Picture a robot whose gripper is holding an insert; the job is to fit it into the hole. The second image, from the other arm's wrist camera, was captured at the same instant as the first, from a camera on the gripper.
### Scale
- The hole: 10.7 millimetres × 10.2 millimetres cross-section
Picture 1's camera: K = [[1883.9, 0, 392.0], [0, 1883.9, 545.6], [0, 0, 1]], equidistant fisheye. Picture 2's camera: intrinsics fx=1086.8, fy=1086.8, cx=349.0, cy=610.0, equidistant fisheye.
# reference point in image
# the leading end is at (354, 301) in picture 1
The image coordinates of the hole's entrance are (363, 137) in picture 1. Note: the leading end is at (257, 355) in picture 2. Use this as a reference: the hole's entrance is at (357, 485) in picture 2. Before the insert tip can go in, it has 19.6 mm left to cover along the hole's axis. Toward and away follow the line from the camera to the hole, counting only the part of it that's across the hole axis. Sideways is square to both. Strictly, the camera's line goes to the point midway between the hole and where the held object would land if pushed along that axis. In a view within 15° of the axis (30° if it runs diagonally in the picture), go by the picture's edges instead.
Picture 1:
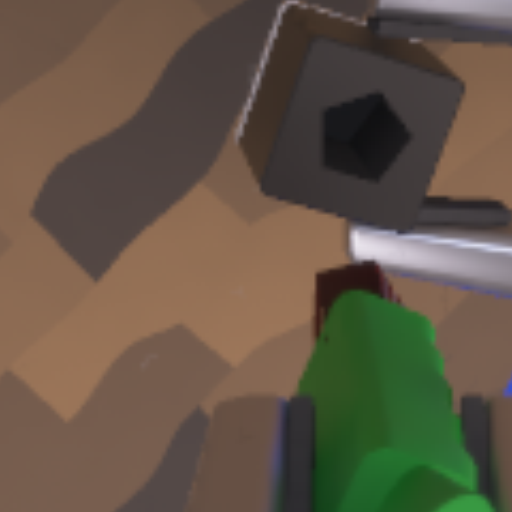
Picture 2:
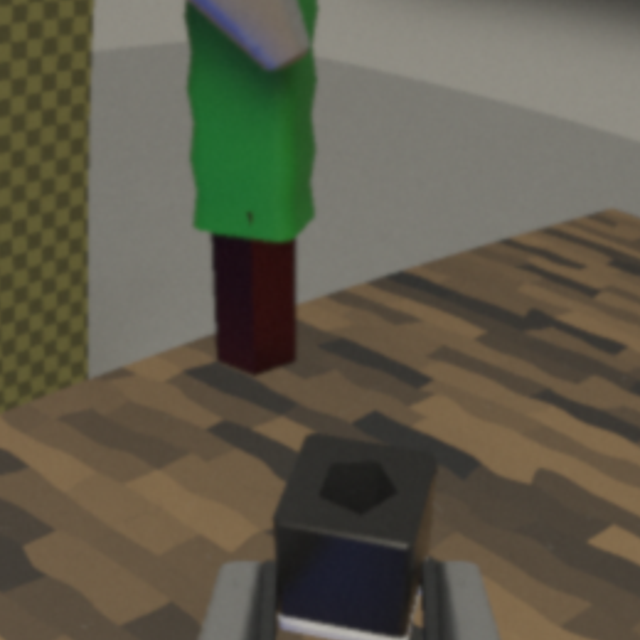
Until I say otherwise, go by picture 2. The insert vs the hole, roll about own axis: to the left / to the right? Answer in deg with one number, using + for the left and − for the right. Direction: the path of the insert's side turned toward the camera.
4
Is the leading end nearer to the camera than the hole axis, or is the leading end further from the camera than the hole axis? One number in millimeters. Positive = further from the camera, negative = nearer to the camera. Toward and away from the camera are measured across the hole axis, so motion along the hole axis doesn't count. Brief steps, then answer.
Picture 2: leading end at (257, 355), hole at (357, 485)
Picture 1: leading end at (354, 301), hole at (363, 137)
Let g be the gap along the axis, d the offset away from picture 2's camera, and s the offset to the right in picture 2
s ≈ -12.5 mm
In picture 2 it looks 16.0 mm out along the axis: 0.71 g + 0.7 d + 0.04 s = 16.0
In picture 1 it looks 13.1 mm out along the axis: 0.31 g - 0.6 d - 0.74 s = 13.1
Solving: g = 19.6 mm, d = 3.7 mm
Final answer: 3.7
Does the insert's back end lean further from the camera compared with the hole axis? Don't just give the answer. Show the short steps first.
If it were straight, the insert would be seen about 52° from end-on
It's seen about 60° from end-on
Its back end leans 60 - 52 = 8° further from the camera, so its leading end points nearer to the camera
Final answer: Yes
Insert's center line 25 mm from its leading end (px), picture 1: (370, 386)
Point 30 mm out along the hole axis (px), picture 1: (419, 214)
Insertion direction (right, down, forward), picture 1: [-0.20, -0.45, 0.87]
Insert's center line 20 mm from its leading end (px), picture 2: (254, 208)
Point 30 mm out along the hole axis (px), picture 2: (361, 301)
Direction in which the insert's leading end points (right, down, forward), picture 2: [-0.03, 0.72, 0.69]
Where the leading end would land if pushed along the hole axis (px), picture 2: (264, 468)
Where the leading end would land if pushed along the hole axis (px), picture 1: (323, 244)
